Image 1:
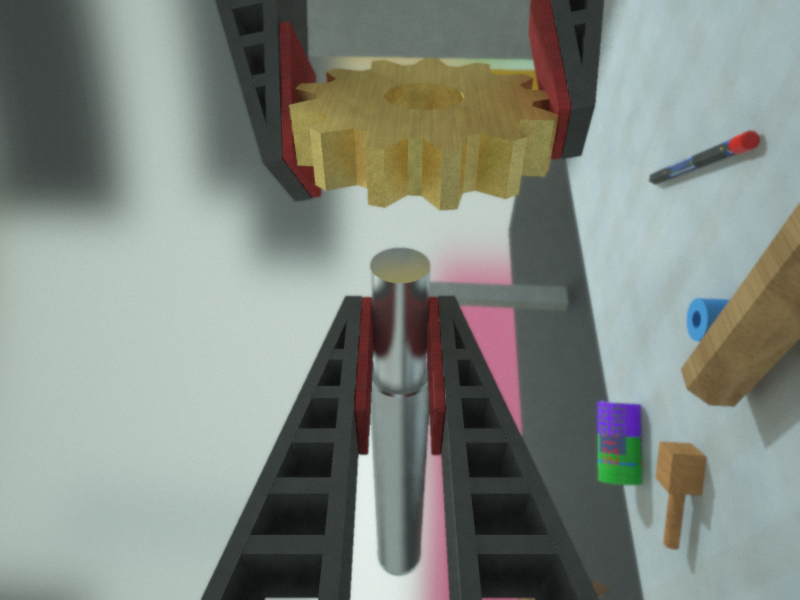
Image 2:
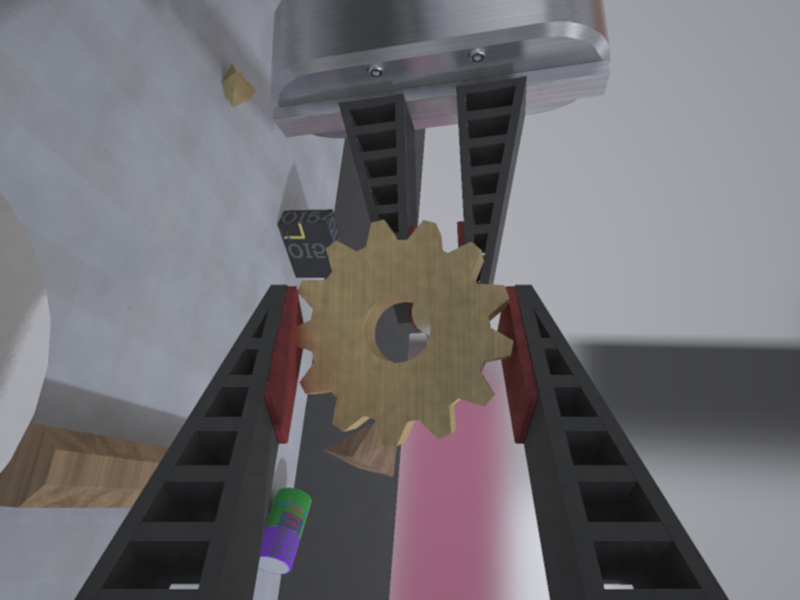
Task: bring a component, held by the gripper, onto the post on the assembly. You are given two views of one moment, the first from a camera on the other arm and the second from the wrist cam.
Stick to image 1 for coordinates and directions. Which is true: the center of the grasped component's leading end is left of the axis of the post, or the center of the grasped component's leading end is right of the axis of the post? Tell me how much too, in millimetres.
right, 4.3 mm
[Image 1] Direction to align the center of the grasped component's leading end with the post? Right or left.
left
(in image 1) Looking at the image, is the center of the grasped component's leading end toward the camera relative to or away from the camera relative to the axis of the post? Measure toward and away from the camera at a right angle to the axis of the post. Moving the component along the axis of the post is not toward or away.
away
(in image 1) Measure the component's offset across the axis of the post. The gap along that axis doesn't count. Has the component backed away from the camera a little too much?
Yes
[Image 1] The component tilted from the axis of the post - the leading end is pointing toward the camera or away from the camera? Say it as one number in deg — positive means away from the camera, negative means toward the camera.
-1
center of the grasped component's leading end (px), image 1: [422, 147]
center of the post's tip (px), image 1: [400, 264]
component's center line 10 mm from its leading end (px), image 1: [423, 99]
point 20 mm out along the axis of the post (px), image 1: [400, 183]
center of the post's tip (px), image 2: [434, 312]
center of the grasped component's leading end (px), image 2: [405, 333]
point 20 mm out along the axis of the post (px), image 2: [424, 300]
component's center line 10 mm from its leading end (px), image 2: [397, 328]
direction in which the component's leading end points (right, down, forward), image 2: [0.19, 0.16, 0.97]
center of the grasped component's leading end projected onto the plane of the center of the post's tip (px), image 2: [420, 342]
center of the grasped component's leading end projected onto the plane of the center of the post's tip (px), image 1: [419, 242]
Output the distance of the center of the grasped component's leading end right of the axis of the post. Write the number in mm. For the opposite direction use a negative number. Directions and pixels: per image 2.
-4.2
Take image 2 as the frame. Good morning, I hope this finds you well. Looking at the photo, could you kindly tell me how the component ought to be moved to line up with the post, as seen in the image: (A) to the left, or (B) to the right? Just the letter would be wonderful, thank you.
B
